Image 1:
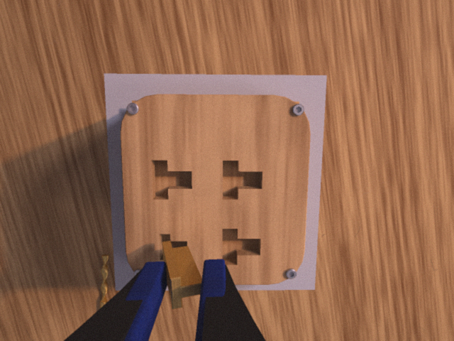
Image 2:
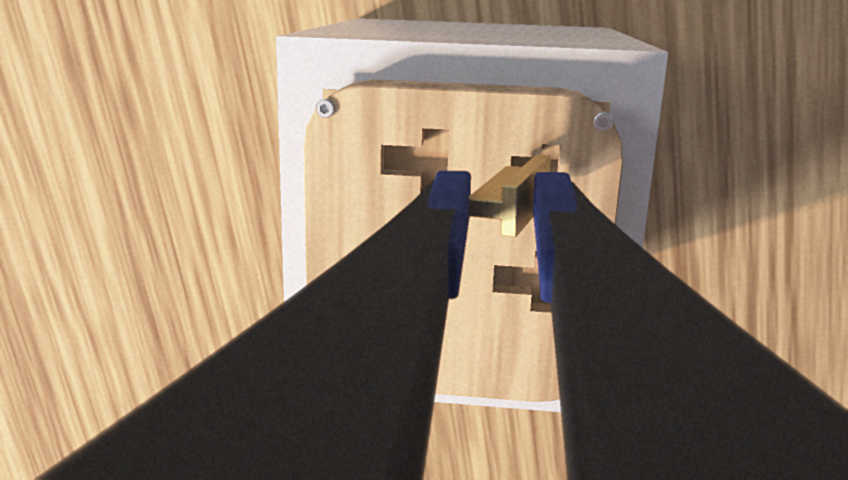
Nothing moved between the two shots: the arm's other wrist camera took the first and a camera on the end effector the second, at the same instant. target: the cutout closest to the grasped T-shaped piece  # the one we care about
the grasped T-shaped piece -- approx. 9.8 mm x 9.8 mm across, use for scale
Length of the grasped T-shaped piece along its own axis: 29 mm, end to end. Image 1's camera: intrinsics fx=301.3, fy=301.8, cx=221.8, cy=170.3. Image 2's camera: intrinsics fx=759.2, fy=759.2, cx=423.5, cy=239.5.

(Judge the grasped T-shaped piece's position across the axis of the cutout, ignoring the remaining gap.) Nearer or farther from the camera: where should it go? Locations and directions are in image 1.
farther
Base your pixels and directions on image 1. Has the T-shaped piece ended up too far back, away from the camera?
No
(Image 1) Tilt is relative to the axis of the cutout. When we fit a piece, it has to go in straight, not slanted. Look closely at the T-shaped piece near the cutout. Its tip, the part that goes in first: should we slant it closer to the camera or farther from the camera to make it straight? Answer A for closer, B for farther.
A
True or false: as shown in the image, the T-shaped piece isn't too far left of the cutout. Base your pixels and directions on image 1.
True
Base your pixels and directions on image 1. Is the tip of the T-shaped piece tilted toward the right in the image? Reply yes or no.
no
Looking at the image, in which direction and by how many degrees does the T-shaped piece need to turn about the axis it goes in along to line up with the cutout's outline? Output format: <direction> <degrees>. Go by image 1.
clockwise 2.3
